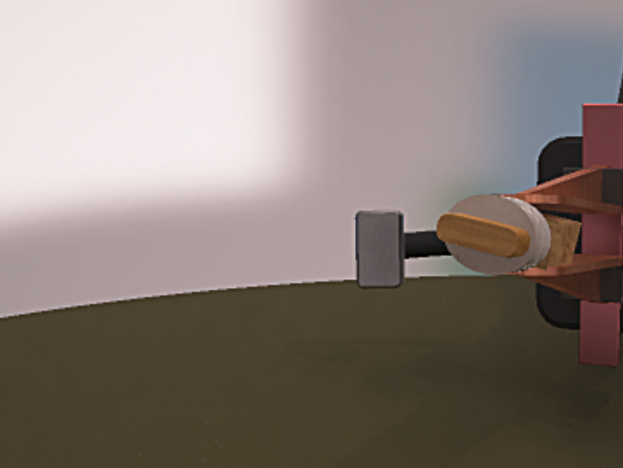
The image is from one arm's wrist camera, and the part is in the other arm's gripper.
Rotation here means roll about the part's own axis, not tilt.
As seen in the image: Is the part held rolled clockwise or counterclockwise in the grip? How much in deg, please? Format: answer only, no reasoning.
Clockwise, 13°
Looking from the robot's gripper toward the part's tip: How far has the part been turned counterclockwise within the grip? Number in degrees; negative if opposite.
13
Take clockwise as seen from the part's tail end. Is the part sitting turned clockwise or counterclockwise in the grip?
Counterclockwise
